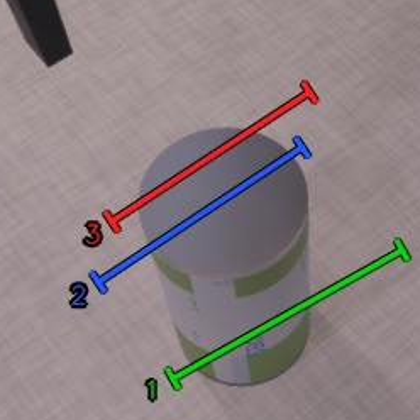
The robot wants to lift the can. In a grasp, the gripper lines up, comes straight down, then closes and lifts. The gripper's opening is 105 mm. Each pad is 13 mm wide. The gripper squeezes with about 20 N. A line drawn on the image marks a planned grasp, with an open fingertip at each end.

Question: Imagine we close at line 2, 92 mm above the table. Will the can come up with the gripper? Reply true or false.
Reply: true
